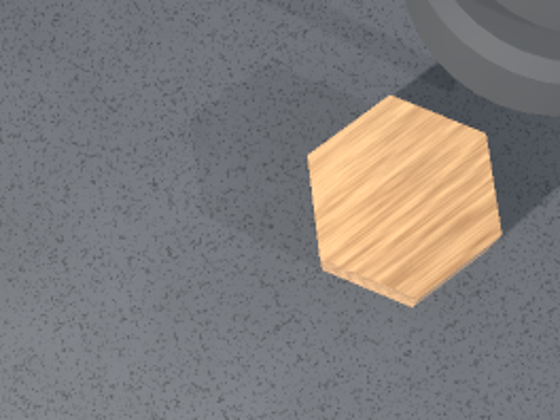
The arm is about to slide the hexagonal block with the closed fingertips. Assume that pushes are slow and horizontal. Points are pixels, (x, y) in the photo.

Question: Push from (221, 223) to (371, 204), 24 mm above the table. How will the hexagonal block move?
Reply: It slides along with almost no turn.

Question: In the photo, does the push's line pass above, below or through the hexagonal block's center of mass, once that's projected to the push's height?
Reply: Through it

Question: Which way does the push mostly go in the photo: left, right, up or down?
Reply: right
